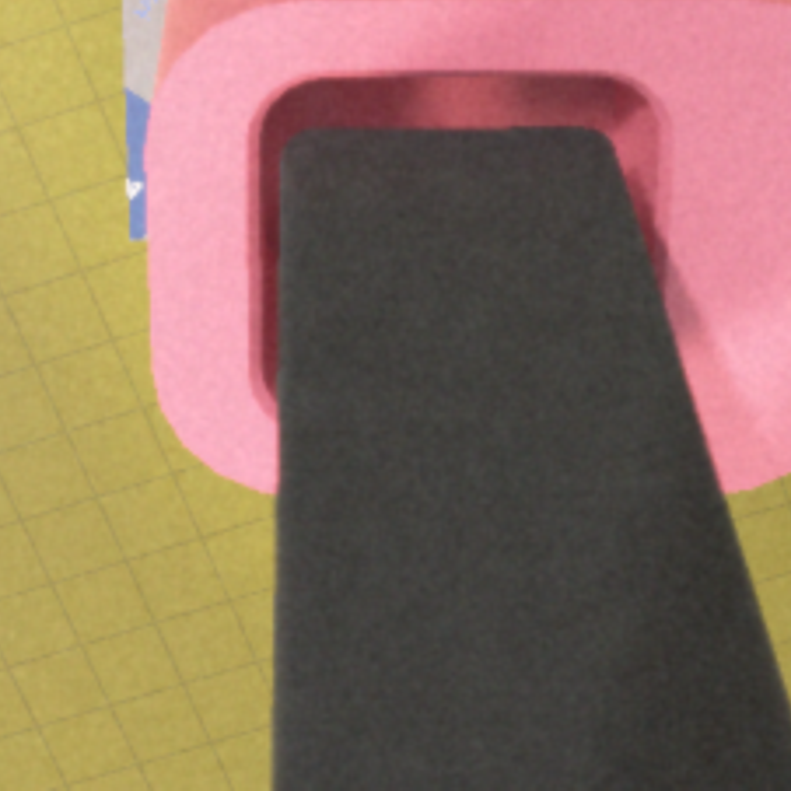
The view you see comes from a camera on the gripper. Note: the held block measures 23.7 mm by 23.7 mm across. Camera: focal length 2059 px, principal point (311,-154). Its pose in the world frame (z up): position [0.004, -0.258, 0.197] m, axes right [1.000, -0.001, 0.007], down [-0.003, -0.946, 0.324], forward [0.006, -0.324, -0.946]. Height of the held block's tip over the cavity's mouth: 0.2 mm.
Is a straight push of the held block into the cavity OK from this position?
Yes. It's lined up and straight, so push it straight in.

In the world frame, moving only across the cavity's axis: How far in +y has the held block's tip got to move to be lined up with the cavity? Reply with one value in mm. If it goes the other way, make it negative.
1

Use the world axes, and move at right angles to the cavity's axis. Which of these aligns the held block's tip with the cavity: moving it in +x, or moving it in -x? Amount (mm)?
+x, 1 mm

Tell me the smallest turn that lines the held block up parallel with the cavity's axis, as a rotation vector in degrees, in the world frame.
[0, 0, 0]

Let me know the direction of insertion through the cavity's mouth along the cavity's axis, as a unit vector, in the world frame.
[0.00, 0.00, -1.00]

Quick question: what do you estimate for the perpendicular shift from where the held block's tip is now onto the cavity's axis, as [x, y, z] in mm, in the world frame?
[0.9, 0.6, 0.0]

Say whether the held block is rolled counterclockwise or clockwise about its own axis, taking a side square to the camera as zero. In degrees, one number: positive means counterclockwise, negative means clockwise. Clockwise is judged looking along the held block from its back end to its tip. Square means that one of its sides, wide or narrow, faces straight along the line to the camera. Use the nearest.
-7.7

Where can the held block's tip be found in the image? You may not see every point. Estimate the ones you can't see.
(445,270)

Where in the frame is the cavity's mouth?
(457,261)

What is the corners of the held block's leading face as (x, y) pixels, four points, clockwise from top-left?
(291,132), (605,131), (592,401), (292,402)

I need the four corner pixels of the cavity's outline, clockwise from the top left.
(257,82), (666,80), (645,429), (261,431)

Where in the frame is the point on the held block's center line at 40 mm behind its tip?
(496,655)

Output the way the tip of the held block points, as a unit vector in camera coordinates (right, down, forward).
[-0.01, -0.32, 0.95]

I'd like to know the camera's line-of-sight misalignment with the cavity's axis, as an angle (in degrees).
30.6 deg

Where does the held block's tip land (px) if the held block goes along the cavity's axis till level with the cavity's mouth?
(445,269)

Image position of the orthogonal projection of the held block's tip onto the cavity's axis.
(457,262)

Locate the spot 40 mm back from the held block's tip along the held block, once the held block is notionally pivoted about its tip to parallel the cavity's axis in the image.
(496,655)

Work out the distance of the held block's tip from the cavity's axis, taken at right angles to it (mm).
1 mm
